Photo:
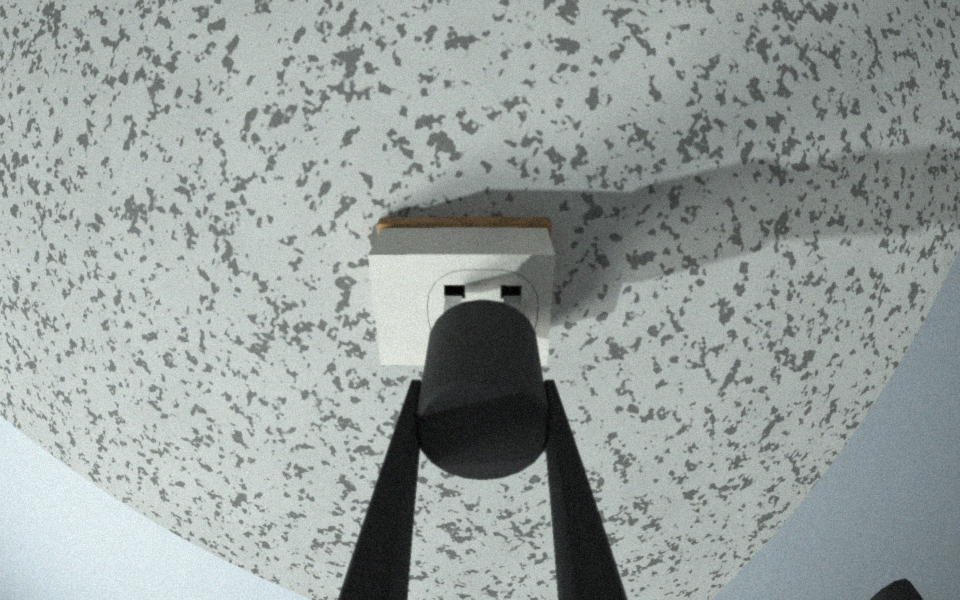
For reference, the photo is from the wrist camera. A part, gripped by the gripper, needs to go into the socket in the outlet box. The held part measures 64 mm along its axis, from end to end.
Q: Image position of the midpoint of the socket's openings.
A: [482, 312]
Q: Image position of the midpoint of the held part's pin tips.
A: [482, 321]
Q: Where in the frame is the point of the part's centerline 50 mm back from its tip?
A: [482, 404]
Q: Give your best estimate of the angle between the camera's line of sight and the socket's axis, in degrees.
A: 30°
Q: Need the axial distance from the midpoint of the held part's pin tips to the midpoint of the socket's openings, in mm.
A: 6.1 mm
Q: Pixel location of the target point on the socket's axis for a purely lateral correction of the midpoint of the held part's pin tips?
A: [482, 320]
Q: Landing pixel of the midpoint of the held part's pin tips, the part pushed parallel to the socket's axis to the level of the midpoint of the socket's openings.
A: [482, 313]
